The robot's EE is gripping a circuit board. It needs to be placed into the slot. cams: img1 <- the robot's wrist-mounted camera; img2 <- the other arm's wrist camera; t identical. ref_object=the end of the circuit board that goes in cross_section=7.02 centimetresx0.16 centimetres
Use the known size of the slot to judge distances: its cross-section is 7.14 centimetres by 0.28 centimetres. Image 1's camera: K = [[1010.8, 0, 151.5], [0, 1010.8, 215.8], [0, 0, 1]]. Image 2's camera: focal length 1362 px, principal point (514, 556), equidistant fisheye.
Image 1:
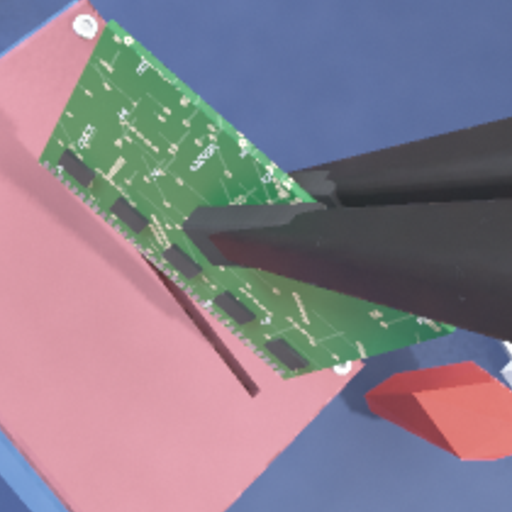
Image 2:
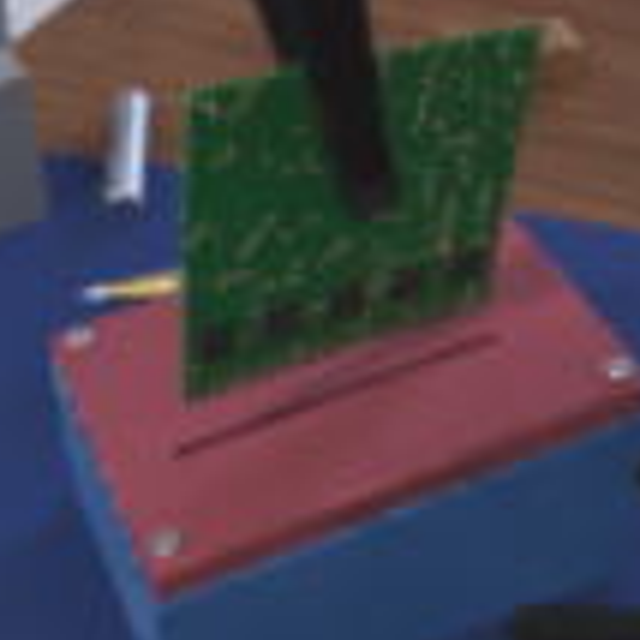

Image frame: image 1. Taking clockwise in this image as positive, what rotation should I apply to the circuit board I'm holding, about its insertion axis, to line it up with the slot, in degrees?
+8°
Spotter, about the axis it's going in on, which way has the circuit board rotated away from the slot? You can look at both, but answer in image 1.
Counterclockwise
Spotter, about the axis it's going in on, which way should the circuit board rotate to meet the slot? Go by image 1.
Clockwise
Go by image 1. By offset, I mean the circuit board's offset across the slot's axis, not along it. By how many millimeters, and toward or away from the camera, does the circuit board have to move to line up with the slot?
3.0 mm away from the camera.
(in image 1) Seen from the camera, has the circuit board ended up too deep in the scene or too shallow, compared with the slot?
Too shallow
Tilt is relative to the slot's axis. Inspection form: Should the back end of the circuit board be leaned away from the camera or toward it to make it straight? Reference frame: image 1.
The back end should be leaned 5° away from the camera.
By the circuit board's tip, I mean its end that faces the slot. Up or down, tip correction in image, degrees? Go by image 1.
Up 9°
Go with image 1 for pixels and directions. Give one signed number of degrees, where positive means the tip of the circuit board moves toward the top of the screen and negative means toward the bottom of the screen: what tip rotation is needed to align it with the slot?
9
